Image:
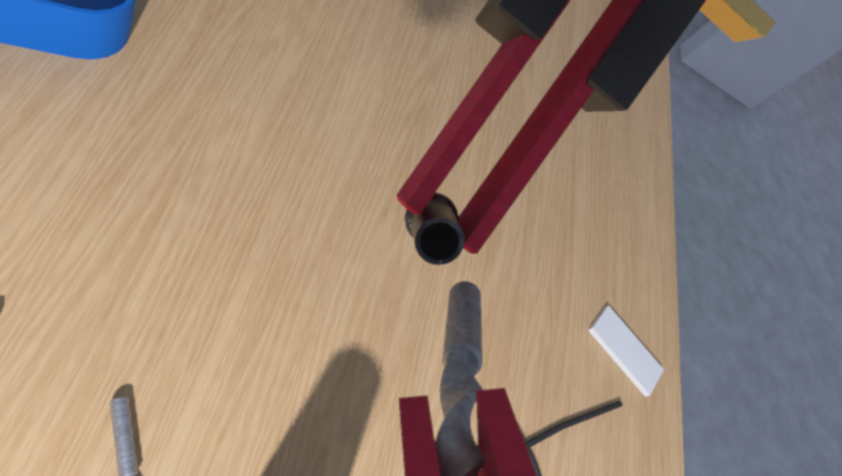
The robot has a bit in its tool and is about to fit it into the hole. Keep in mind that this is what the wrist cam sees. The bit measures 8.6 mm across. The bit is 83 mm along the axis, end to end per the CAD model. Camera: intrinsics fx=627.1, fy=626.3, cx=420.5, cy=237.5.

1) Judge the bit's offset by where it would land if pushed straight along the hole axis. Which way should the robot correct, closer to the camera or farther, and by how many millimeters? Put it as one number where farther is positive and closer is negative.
-13.6 mm

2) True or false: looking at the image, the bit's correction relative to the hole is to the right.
False

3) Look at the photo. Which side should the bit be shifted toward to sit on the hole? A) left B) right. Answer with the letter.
A

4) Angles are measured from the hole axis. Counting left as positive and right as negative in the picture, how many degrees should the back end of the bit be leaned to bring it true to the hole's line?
-9°

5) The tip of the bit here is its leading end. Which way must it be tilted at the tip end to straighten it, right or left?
left

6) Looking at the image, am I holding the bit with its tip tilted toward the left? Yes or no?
No
